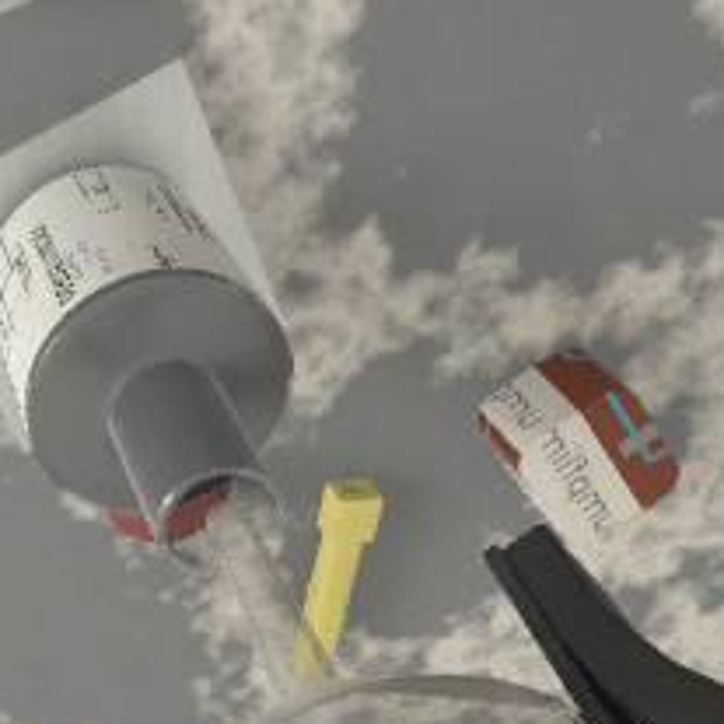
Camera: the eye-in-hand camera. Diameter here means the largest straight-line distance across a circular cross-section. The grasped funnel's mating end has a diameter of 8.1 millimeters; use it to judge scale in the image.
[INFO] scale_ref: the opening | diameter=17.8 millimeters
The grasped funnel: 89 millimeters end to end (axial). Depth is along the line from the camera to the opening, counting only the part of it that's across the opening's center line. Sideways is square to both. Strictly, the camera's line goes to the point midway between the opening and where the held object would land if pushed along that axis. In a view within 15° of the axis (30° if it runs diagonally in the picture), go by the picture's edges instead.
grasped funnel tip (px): [227, 518]
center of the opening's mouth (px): [221, 523]
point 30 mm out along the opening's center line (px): [281, 643]
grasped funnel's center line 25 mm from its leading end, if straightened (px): [278, 617]
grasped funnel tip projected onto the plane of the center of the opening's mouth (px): [225, 513]
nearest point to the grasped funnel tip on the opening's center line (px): [224, 528]
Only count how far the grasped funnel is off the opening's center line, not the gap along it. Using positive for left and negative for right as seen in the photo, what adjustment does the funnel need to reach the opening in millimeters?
+1.1 mm
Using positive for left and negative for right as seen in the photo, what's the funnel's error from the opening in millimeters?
-1.1 mm
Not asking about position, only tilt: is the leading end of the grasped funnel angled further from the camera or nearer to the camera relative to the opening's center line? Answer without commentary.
further
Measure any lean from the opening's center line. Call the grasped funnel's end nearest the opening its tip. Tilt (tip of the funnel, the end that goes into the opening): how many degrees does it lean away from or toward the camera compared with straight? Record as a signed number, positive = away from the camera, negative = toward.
7°
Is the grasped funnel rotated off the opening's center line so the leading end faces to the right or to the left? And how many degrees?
1 degree right
